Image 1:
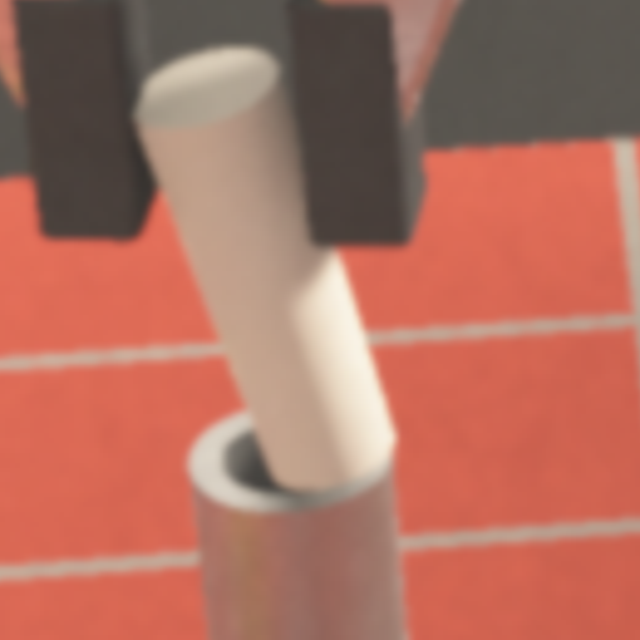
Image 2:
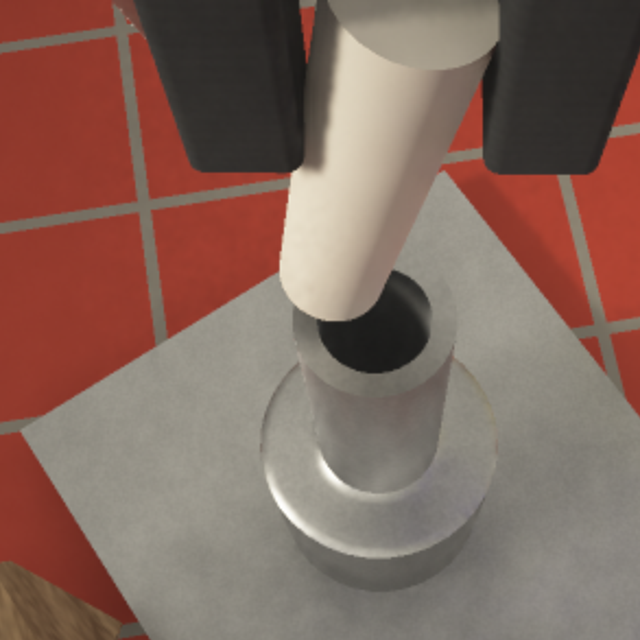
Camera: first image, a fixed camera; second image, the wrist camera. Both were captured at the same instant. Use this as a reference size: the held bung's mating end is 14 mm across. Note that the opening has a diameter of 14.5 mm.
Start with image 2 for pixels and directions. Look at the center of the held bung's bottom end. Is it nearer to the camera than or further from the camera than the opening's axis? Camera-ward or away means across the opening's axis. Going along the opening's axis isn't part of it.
Further

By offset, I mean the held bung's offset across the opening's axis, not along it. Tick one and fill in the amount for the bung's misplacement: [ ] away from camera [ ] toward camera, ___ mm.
Away from camera, 4.9 mm

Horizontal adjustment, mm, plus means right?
4.9 mm

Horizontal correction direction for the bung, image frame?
right

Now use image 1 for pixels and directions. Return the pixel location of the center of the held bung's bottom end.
(332, 453)

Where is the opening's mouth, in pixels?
(290, 456)

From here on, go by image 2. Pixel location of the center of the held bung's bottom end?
(331, 273)

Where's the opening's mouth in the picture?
(374, 319)

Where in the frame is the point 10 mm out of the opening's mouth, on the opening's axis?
(373, 280)

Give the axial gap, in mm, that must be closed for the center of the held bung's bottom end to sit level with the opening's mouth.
3.4 mm

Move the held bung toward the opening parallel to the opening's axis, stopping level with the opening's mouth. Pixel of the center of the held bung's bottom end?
(333, 286)

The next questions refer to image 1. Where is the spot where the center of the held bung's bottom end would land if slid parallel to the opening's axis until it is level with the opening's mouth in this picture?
(334, 481)

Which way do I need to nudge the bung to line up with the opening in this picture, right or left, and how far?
Left, 4.2 mm

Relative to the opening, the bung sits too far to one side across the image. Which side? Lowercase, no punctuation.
right
